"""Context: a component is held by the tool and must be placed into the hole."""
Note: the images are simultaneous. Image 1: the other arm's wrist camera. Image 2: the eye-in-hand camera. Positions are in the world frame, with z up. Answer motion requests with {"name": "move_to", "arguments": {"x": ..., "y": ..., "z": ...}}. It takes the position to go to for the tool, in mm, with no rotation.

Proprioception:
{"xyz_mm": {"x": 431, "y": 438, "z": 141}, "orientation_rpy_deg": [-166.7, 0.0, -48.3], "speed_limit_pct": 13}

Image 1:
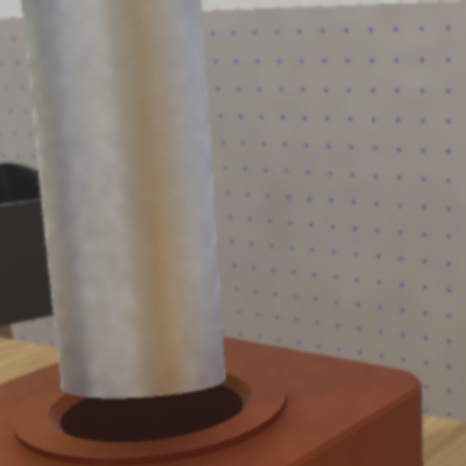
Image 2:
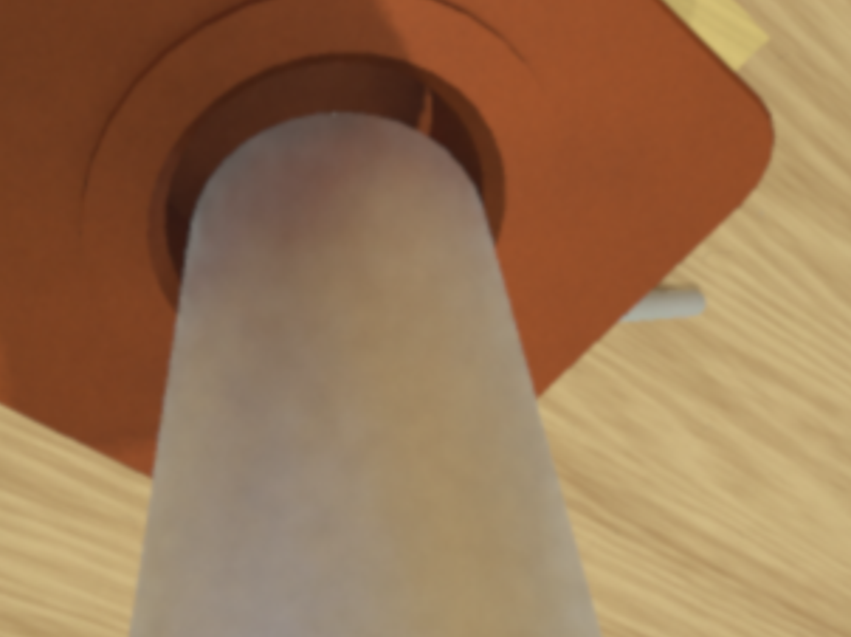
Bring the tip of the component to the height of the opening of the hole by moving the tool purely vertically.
{"name": "move_to", "arguments": {"x": 431, "y": 438, "z": 137}}

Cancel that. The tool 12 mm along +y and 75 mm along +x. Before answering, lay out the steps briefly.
Now at {"x": 431, "y": 438, "z": 141}
Move by {"x": 75, "y": 12, "z": 0}
x: 431 + 75 = 506
y: 438 + 12 = 450
z: 141 + 0 = 141
=> {"name": "move_to", "arguments": {"x": 506, "y": 450, "z": 141}}

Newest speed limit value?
13%
